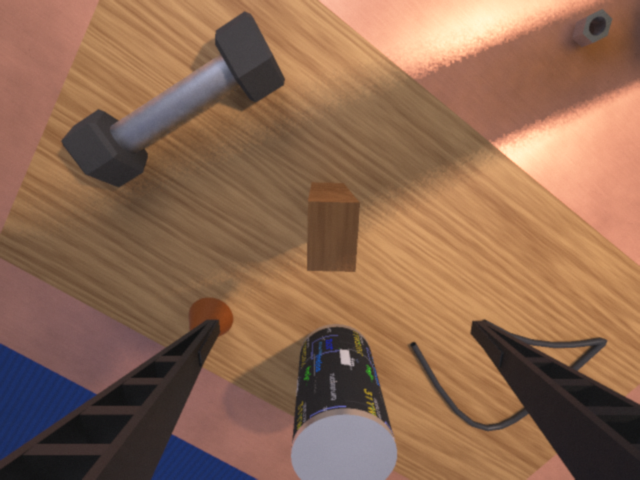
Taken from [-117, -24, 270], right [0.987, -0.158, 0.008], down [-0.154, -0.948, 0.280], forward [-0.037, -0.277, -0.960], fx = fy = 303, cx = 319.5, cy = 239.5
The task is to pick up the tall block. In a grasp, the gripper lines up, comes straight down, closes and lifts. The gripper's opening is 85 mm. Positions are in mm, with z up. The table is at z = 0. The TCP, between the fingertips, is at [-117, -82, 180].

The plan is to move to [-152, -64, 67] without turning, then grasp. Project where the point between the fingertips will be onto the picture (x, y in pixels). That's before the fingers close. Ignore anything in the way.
[276, 219]

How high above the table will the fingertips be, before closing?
67 mm

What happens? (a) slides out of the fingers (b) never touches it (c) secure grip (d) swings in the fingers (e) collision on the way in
e
